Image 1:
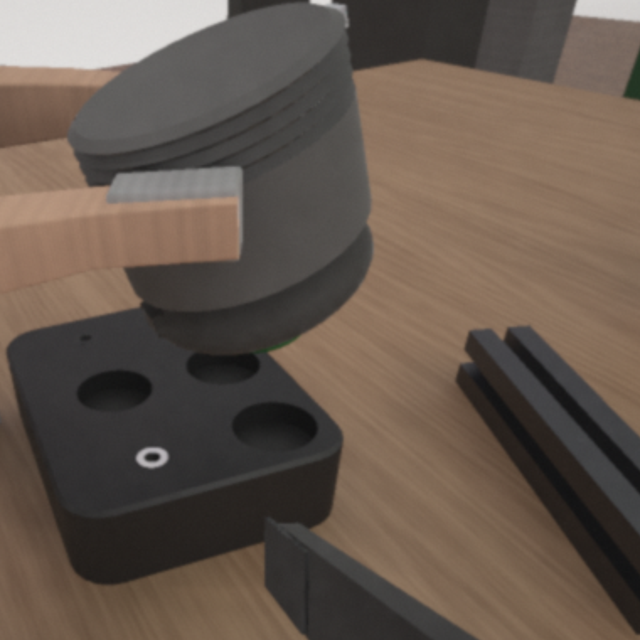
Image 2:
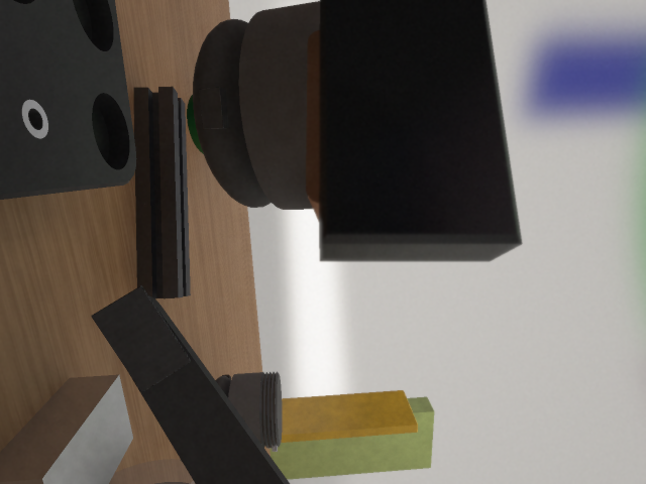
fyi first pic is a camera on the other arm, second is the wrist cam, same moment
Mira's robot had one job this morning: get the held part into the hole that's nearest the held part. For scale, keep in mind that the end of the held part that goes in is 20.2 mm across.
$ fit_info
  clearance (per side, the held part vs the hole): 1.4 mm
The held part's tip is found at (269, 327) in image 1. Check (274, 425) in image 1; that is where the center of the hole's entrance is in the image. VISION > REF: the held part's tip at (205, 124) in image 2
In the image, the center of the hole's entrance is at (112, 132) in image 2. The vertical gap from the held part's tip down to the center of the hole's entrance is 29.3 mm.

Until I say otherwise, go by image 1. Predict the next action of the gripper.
Swing the held part's back end 16° right and 8° away from the camera, pivoting on its leading end. Move the held part 2.9 mm right. Then guide it straight in.
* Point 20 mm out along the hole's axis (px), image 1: (279, 361)
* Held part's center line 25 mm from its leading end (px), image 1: (243, 235)
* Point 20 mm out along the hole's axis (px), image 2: (177, 130)
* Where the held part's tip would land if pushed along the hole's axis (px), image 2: (107, 127)
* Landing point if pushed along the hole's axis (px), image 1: (263, 425)
